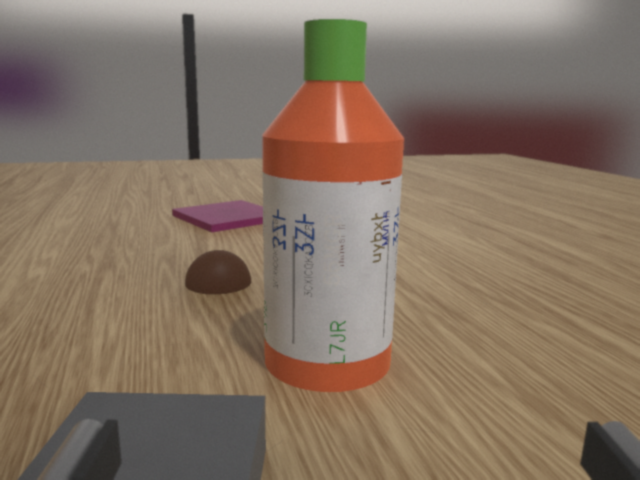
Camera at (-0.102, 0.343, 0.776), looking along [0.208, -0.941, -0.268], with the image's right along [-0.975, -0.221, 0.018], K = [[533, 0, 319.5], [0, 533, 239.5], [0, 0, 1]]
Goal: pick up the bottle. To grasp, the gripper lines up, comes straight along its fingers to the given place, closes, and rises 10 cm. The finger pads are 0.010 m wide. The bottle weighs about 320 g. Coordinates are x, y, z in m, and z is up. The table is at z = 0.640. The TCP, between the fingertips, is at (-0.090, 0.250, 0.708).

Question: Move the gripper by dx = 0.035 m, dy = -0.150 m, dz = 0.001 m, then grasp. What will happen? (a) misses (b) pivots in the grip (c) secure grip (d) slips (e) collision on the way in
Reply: c

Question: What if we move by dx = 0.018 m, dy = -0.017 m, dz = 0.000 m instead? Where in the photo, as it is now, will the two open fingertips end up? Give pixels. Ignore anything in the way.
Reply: (91, 385) and (483, 388)

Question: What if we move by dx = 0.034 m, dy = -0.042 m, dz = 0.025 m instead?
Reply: (90, 249) and (429, 253)
